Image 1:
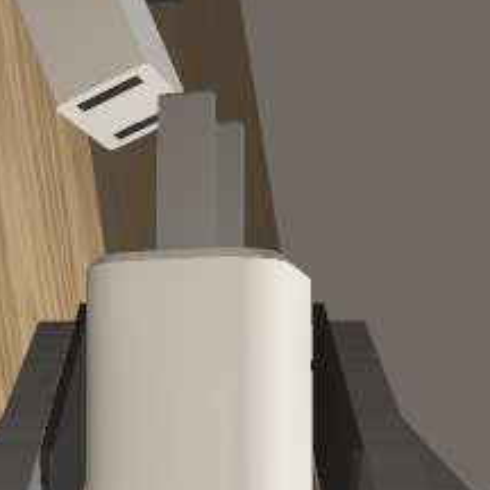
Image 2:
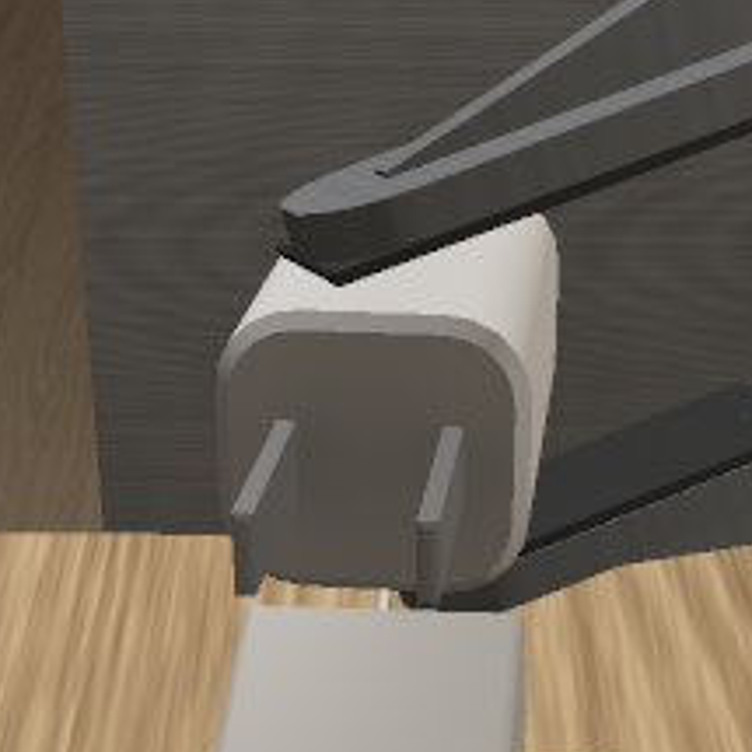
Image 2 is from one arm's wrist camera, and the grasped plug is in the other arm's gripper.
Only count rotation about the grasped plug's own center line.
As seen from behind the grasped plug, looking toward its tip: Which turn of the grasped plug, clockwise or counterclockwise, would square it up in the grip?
clockwise
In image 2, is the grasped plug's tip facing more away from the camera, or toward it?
toward
